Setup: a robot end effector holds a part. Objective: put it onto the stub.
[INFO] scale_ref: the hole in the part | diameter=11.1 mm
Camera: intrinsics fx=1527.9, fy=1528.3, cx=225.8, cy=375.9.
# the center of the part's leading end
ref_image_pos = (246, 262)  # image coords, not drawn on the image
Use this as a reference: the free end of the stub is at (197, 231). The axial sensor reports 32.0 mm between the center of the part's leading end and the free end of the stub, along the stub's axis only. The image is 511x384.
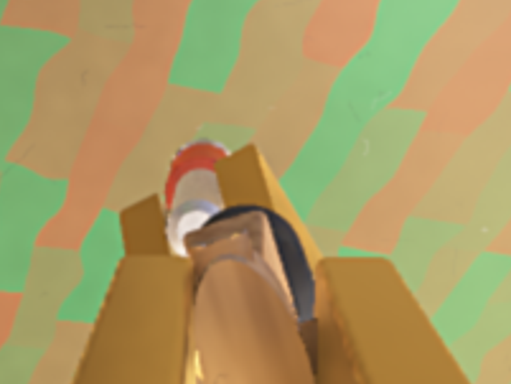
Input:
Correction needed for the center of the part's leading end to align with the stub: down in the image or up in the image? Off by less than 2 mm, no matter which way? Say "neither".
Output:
neither
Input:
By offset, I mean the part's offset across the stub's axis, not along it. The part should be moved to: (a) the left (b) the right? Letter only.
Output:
a
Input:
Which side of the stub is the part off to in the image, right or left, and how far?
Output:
Right, 8 mm
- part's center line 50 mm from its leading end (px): (252, 332)
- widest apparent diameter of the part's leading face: 117 px
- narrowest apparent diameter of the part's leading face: 115 px
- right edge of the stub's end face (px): (217, 231)
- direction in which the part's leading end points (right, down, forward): [0.00, -0.24, 0.97]
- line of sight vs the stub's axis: 8°
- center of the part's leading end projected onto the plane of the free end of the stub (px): (243, 231)
